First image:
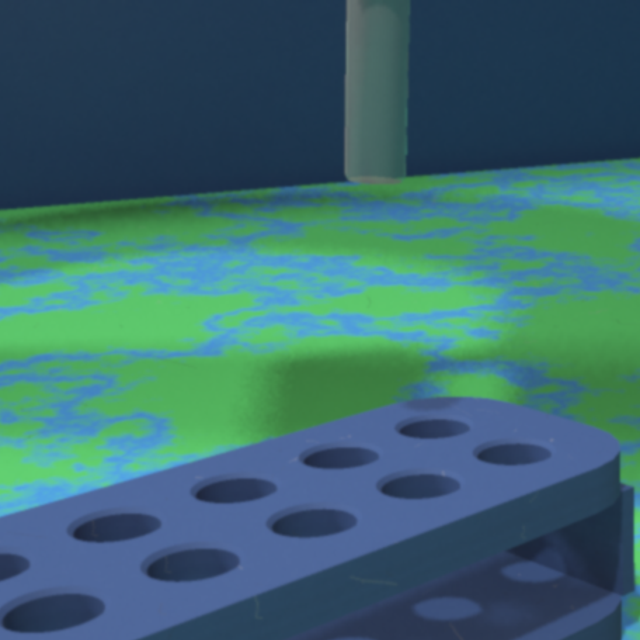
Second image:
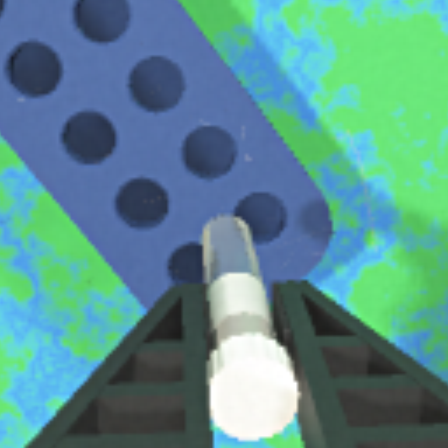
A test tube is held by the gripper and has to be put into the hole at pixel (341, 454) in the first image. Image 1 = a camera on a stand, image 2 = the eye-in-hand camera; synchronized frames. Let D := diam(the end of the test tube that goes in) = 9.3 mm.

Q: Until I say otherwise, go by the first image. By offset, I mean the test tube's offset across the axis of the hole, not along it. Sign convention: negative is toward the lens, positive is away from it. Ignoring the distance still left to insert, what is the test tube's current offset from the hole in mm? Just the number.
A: 1.9
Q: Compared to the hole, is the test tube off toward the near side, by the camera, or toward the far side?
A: Toward the far side, 1.9 mm.
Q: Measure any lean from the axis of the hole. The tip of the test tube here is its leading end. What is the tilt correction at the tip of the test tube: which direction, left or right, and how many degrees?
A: Right, 4.5°
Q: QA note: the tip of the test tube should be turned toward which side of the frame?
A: Right
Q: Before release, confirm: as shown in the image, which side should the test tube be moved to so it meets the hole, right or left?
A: Left
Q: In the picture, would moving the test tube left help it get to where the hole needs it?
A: Yes
